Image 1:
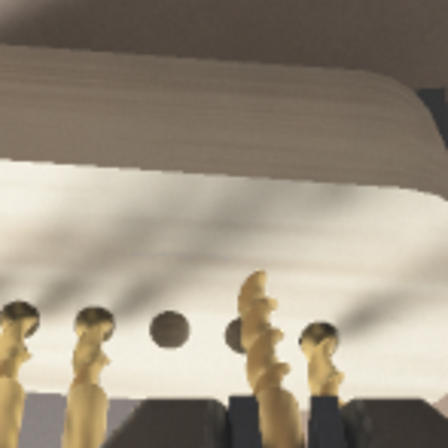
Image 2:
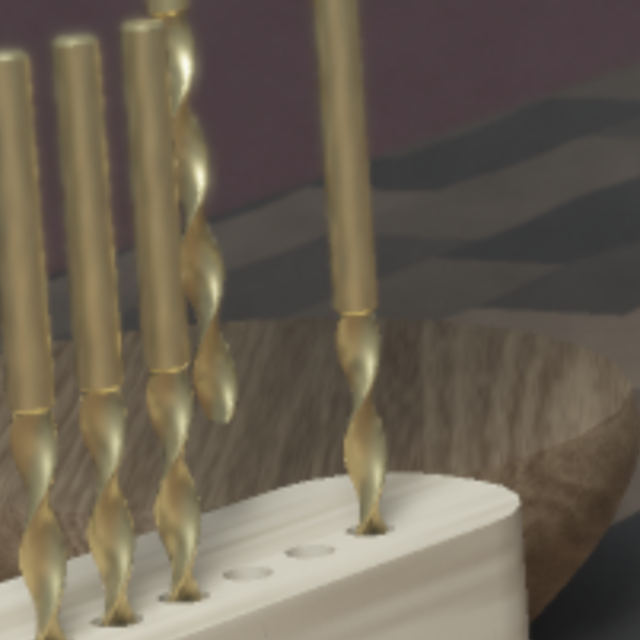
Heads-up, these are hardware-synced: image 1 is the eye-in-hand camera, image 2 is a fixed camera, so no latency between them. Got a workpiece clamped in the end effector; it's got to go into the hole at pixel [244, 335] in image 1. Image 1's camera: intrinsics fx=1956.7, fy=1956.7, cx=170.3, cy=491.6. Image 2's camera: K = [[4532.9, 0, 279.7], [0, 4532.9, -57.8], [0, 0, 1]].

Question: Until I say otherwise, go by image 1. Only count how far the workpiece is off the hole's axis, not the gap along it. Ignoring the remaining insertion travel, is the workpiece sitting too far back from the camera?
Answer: No.

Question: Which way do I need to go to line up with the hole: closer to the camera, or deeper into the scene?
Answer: Deeper into the scene.

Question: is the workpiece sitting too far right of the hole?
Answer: yes

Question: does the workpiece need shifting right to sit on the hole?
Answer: no

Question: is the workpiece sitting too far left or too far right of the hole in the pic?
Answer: too far right

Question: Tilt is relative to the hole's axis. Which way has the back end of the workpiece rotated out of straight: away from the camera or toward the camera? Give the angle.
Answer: Toward the camera, 4°
